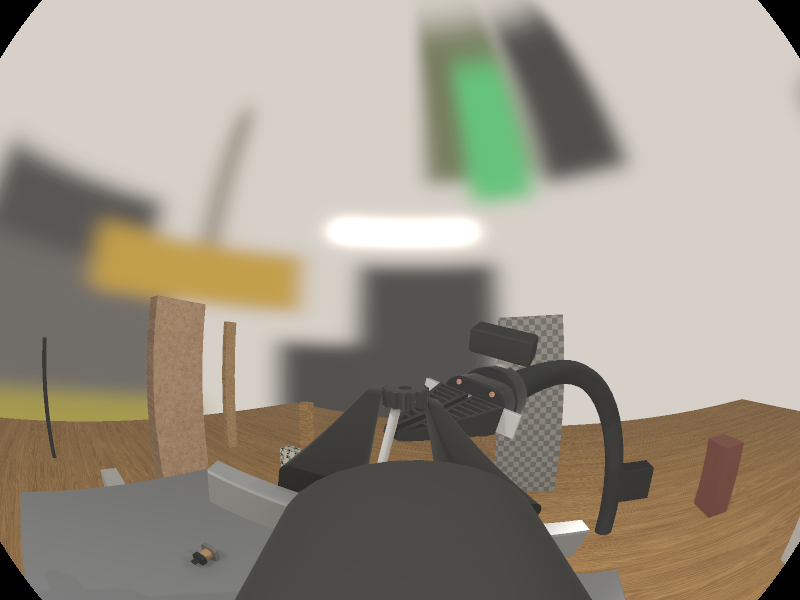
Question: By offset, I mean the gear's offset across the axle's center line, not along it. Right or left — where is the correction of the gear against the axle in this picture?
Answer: Left
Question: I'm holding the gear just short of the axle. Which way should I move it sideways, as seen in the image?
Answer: Left.
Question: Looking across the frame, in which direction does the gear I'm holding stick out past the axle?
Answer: To the right.
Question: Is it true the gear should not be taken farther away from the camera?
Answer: No
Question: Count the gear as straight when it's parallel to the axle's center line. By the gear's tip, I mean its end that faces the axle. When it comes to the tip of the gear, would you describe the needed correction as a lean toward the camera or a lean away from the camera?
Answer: Away
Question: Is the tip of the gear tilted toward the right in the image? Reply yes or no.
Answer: yes
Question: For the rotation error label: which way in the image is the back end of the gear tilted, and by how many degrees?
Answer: Left, 13°
